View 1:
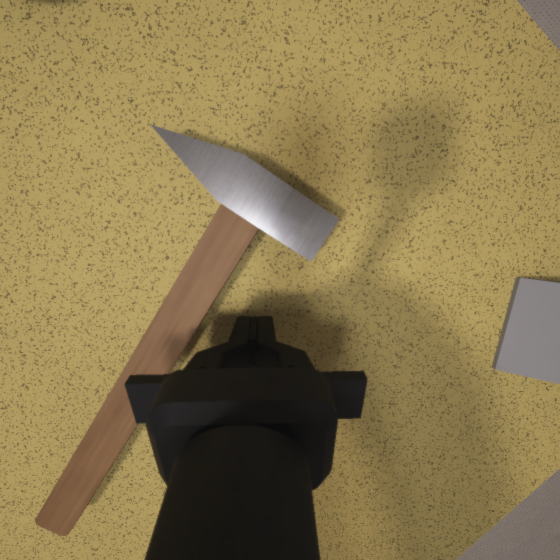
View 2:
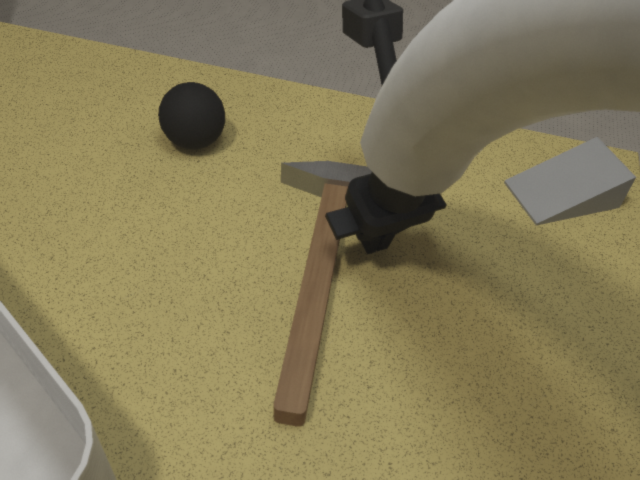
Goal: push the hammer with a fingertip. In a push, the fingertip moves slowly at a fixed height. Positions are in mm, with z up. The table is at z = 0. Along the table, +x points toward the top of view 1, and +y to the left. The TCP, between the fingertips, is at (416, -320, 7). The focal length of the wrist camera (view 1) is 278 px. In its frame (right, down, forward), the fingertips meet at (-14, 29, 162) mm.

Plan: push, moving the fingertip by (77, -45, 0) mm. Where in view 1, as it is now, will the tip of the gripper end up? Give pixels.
(337, 192)

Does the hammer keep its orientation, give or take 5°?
No.

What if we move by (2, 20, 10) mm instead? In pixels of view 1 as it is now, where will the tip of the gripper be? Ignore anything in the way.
(217, 334)

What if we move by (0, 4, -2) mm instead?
(249, 329)
